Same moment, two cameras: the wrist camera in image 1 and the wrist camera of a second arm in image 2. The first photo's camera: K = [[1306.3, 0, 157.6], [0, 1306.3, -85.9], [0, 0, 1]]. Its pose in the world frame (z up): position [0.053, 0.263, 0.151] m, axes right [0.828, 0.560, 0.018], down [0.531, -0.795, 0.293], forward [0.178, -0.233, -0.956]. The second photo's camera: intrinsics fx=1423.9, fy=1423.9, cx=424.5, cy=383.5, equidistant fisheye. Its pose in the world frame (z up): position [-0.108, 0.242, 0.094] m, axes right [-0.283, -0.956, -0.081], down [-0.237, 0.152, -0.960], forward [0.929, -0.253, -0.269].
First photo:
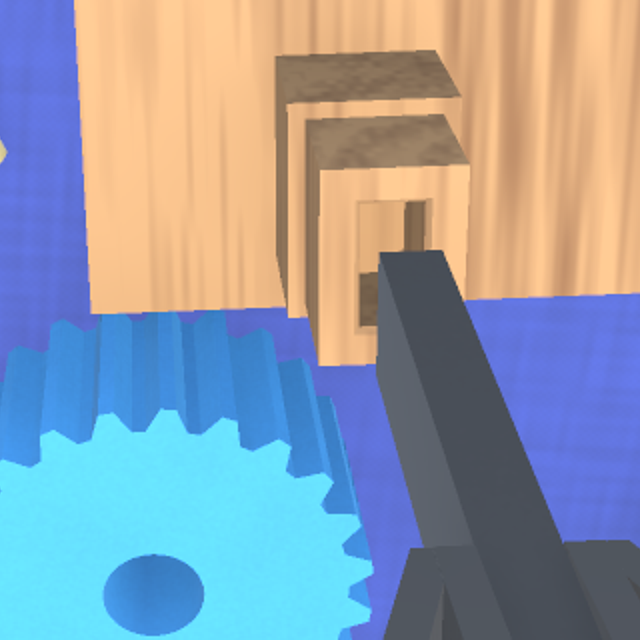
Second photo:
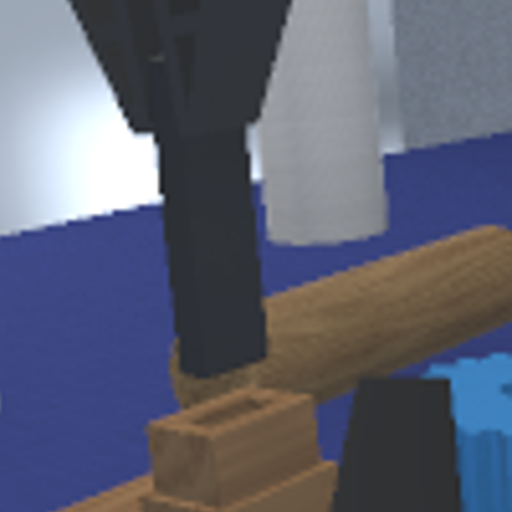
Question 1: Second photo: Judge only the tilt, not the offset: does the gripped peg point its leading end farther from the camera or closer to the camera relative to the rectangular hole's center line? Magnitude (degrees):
0.4 deg closer

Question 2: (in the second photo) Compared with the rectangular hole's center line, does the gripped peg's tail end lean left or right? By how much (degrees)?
0.5 deg right

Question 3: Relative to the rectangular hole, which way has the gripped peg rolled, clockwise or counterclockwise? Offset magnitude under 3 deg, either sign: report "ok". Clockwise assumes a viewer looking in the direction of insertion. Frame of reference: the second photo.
ok

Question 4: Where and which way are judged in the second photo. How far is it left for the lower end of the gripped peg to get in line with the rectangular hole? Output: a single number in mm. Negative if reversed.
0.1
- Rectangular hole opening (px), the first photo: (392, 268)
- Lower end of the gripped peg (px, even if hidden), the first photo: (406, 308)
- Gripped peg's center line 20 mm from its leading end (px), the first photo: (452, 443)
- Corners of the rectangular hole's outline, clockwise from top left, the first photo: (361, 206), (426, 203), (423, 327), (359, 330)
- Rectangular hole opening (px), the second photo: (230, 410)
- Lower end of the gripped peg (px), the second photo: (225, 368)
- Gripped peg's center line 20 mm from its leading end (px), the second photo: (212, 249)
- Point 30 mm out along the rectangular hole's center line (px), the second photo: (209, 232)
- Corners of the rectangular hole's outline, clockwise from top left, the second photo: (183, 420), (247, 395), (276, 400), (212, 425)
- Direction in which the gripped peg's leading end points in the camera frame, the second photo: [0.07, 0.96, 0.26]
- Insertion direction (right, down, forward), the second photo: [0.08, 0.96, 0.27]
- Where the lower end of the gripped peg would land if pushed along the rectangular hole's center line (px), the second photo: (230, 409)
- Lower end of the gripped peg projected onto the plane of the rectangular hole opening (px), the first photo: (393, 269)
